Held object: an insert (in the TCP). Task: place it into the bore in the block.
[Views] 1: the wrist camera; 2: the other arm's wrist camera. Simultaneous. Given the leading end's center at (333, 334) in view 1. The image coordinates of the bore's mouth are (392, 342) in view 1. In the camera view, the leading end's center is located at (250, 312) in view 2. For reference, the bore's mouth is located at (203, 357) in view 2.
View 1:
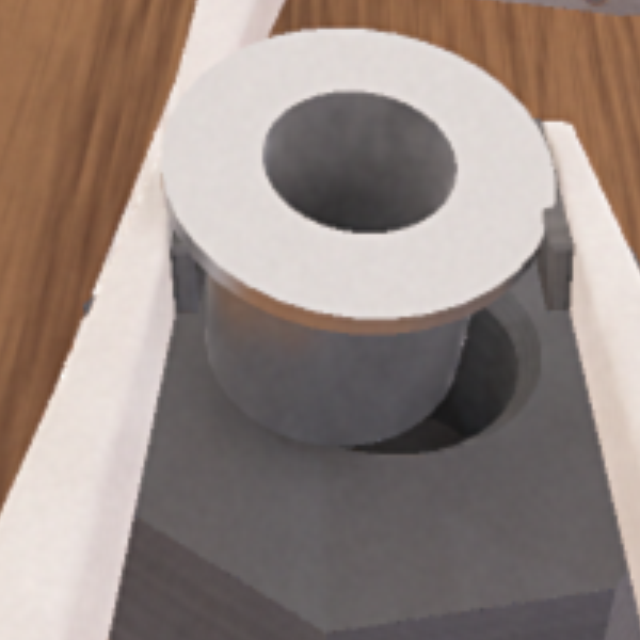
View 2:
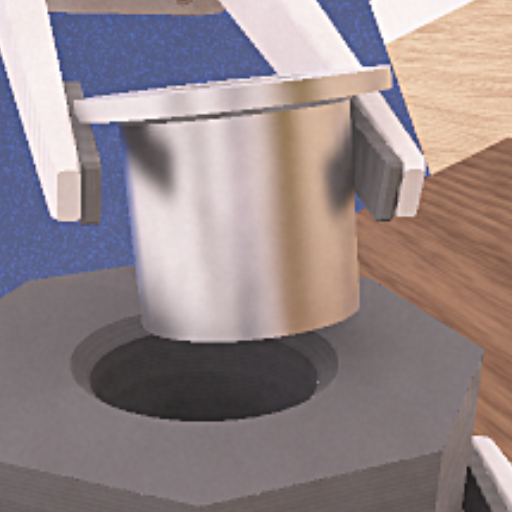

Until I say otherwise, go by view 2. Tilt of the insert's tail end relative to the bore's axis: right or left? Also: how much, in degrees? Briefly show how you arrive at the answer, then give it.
Leading end at (250, 312)
20 mm back along its center line: (233, 123)
If it were straight, that would be at (253, 127)
The difference has a component of 19.8 px left
At about 9.81 px/mm, that's 19.8 / 9.81 = 2.0 mm
Its tail end leans asin(2.0 / 20) = 6° that way, so its leading end points right
Answer: left, 6 degrees
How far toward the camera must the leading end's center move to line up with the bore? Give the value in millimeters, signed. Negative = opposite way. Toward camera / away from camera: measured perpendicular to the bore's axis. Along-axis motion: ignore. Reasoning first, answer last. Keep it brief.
View 2: leading end at (250, 312), bore at (203, 357)
View 1: leading end at (333, 334), bore at (392, 342)
Let g be the gap along the axis, d the offset away from view 2's camera, and s the offset to the right in view 2
s ≈ 5.0 mm
In view 2 it looks 5.0 mm out along the axis: 0.91 g + 0.42 d - 0.01 s = 5.0
In view 1 it looks 0.2 mm out along the axis: 0.73 g - 0.68 d + 0.1 s = 0.2
Solving: g = 3.6 mm, d = 4.3 mm
Answer: 4.3
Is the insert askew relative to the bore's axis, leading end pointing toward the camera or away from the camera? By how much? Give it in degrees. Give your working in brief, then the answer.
If it were straight, the insert would be seen about 68° from end-on
It's seen about 77° from end-on
Its tail end leans 77 - 68 = 9° away from the camera, so its leading end points toward the camera
Answer: toward, 9 degrees
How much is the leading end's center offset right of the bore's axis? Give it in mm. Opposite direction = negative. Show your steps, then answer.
Leading end at (250, 312), bore at (203, 357)
Gap along the axis ≈ 3.6 mm
Pushed straight in, it lands at (249, 342)
Its miss has a component of 45.5 px right
Scale that way ≈ 9.11 px/mm
Offset = 45.5 / 9.11 = 5.0 mm
Answer: 5.0
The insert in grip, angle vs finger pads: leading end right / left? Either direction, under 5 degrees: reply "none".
right
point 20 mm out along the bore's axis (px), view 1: (404, 177)
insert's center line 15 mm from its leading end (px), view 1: (349, 230)
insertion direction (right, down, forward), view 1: [-0.04, 0.83, 0.56]
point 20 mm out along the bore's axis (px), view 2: (203, 174)
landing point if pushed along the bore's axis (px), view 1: (331, 362)
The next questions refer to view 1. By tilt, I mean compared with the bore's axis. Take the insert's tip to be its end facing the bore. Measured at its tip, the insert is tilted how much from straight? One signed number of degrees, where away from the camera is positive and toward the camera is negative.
+10°
